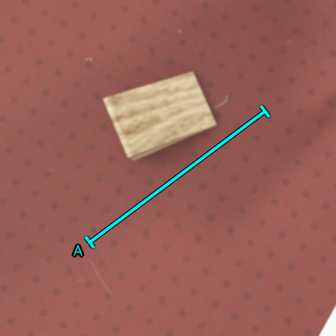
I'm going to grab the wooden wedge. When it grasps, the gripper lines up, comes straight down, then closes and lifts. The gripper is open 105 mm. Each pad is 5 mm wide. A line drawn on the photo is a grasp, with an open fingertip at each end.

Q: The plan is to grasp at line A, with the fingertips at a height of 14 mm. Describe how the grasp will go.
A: The fingers miss it, and close on air.
